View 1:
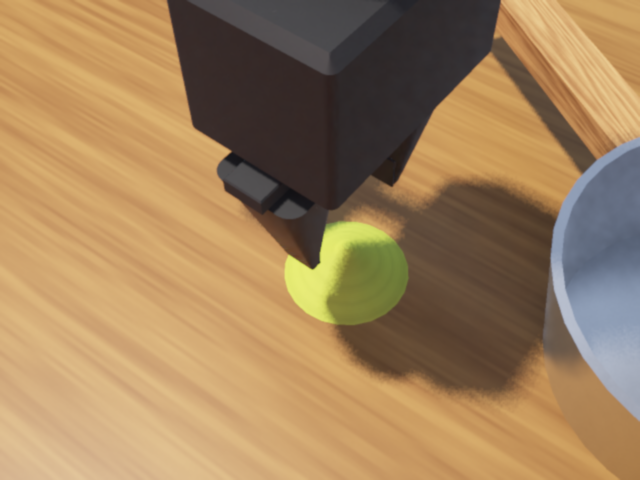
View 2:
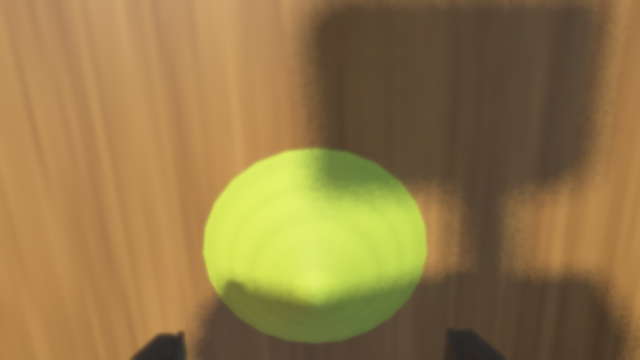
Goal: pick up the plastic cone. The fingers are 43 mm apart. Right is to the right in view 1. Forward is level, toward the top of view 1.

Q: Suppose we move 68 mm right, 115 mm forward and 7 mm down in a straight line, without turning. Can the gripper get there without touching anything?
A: No
